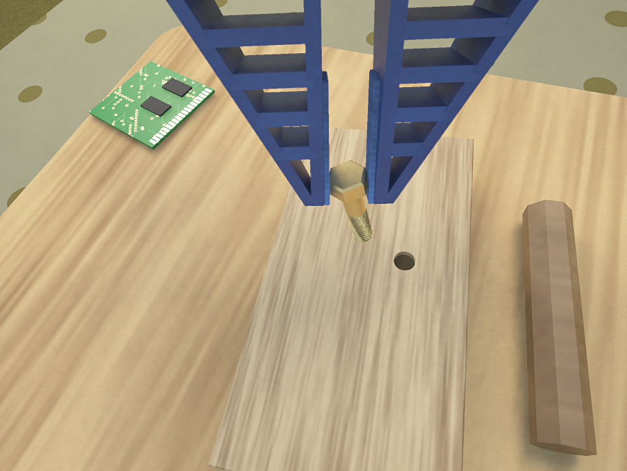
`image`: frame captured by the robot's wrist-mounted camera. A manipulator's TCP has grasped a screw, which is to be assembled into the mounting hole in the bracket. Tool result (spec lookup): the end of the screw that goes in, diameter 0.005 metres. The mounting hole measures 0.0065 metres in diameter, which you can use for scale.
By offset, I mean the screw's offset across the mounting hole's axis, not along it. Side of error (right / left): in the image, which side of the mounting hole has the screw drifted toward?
Left

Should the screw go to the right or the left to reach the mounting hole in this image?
The right

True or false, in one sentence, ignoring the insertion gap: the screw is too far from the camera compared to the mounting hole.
False, it is not too far from the camera.

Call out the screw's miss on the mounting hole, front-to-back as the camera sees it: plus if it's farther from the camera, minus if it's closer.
-6.3 mm

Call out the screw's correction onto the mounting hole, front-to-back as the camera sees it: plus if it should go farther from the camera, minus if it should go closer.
+6.3 mm

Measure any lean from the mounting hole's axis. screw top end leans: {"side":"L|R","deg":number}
{"side":"L","deg":9}
